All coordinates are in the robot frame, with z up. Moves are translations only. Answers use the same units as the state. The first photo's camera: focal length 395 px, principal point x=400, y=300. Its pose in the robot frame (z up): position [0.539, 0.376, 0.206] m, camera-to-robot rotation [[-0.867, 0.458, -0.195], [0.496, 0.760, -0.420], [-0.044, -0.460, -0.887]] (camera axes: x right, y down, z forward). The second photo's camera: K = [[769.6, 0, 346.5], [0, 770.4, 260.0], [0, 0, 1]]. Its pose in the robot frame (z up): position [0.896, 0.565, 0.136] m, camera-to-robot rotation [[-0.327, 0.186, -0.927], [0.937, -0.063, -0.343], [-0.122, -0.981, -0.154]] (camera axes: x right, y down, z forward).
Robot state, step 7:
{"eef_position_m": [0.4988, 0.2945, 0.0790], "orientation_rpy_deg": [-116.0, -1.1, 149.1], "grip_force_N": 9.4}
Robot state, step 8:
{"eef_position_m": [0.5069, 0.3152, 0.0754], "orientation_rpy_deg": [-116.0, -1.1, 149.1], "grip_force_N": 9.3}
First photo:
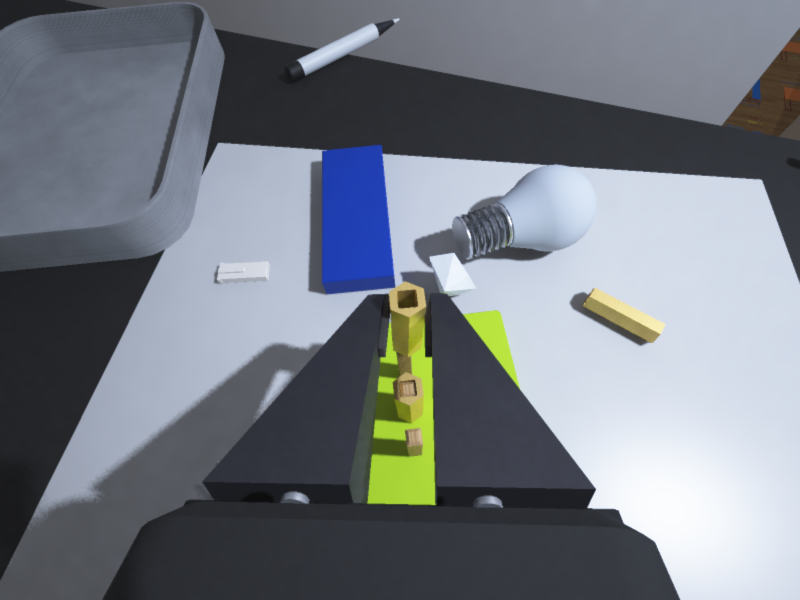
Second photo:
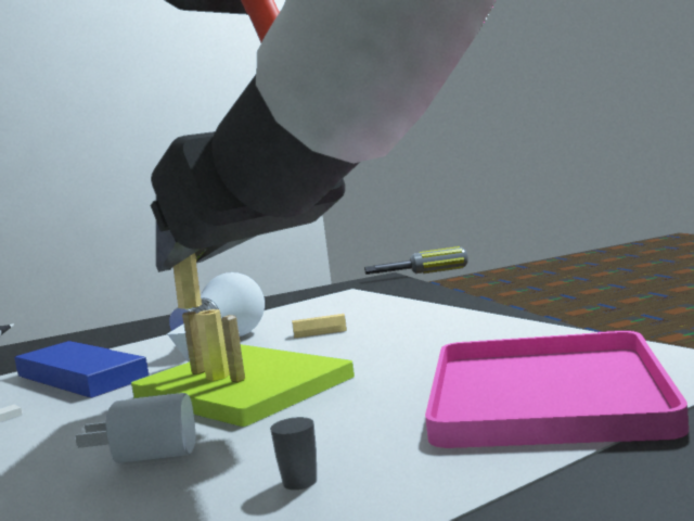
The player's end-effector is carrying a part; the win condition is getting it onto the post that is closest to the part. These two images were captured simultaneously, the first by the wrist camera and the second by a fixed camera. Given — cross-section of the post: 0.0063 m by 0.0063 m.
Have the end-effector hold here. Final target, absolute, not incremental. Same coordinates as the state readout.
[0.5069, 0.3152, 0.0754]
